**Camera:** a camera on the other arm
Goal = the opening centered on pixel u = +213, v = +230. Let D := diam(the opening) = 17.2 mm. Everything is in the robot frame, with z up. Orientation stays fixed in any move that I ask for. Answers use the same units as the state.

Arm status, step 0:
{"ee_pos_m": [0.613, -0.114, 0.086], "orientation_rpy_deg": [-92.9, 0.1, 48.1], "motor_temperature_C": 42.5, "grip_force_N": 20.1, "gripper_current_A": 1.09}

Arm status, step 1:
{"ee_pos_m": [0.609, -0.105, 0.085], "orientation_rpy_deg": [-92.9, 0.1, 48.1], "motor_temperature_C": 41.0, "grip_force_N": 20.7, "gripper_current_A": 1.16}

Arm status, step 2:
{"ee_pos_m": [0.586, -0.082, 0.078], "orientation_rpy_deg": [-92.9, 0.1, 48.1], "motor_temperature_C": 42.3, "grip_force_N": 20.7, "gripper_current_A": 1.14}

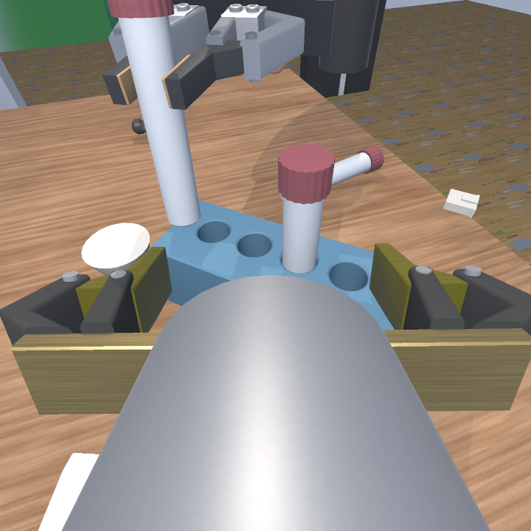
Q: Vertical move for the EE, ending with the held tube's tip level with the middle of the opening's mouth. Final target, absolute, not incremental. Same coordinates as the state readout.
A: [0.586, -0.082, 0.069]
